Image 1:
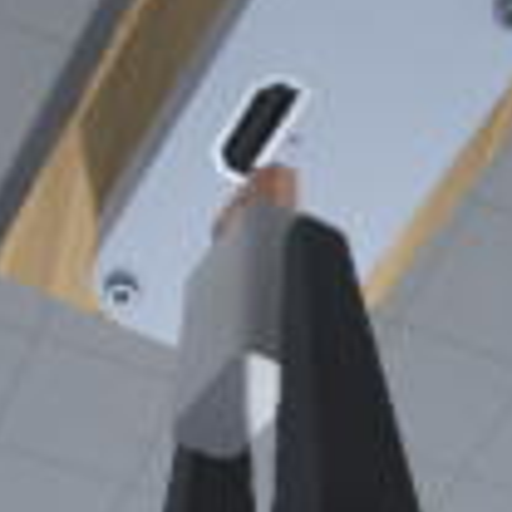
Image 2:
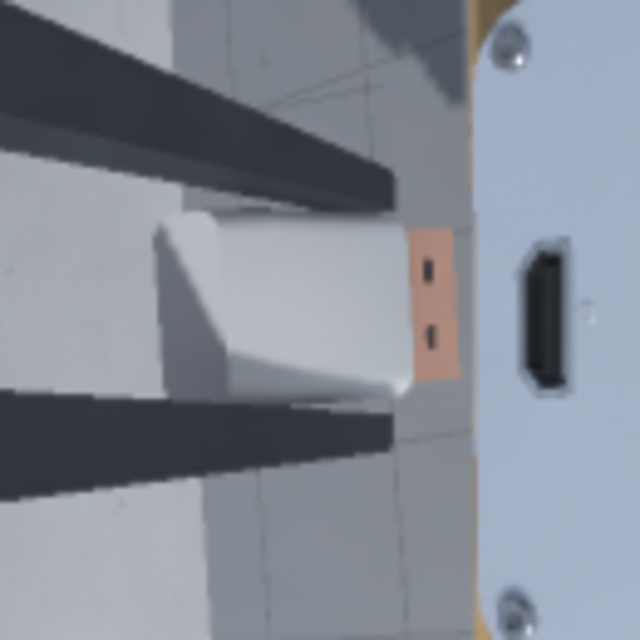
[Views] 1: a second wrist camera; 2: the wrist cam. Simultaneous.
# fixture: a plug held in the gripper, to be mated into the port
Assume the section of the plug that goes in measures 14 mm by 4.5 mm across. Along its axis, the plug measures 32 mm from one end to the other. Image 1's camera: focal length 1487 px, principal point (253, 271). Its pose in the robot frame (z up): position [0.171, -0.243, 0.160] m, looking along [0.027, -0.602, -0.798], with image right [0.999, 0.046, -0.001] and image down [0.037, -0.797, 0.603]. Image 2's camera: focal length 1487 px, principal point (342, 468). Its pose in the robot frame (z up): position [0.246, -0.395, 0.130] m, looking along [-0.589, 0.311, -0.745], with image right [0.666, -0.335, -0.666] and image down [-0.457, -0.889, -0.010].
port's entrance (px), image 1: (256, 127)
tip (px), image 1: (250, 202)
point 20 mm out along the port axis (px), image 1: (256, 219)
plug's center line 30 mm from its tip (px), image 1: (235, 391)
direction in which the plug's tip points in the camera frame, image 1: [0.05, -0.67, 0.74]
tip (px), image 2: (438, 305)
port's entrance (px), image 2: (544, 319)
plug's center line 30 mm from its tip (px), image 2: (210, 310)
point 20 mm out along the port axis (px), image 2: (424, 301)
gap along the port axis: 16.9 mm
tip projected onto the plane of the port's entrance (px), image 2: (538, 320)
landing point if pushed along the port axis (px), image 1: (250, 125)
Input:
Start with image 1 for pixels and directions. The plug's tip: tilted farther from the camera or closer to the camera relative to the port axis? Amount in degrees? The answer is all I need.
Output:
closer, 5 deg
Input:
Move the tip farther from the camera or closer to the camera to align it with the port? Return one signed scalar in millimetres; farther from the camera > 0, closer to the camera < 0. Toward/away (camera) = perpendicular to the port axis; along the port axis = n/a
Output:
0.3
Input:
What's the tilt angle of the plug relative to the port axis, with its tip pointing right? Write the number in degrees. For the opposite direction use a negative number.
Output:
3
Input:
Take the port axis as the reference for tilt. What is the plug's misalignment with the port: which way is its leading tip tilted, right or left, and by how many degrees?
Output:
Right, 3 degrees
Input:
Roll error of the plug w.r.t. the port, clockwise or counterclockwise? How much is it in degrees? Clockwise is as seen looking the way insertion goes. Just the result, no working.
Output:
clockwise, 1 deg
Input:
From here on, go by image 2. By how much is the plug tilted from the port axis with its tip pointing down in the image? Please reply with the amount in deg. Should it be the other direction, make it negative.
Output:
-6
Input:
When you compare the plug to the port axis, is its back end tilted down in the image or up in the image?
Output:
down
